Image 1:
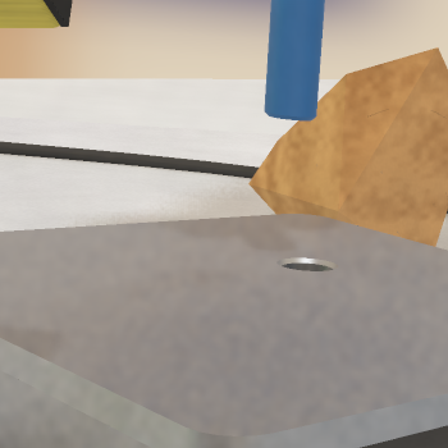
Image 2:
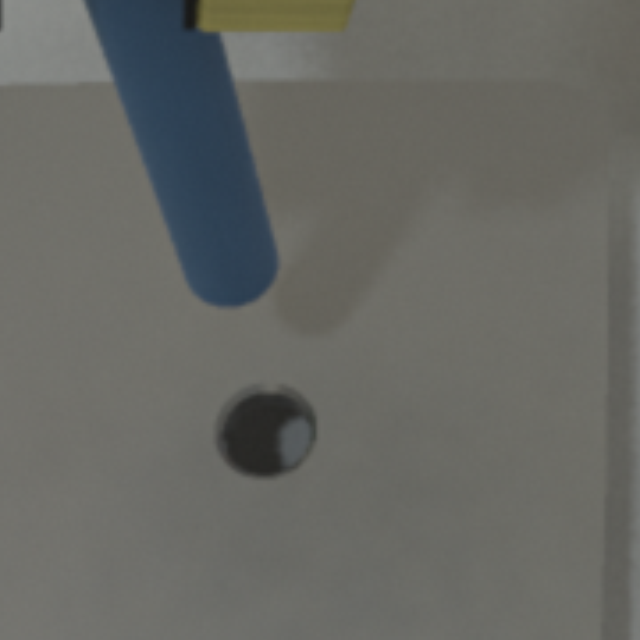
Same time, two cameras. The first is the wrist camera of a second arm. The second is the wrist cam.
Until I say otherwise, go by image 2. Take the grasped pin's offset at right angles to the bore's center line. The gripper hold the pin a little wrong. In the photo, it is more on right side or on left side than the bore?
Right side

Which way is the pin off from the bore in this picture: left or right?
right

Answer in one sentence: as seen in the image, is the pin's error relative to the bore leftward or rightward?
Its error is rightward.

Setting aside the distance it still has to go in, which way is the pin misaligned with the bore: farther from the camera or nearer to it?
Farther

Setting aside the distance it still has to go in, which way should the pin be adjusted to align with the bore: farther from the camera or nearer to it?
Nearer
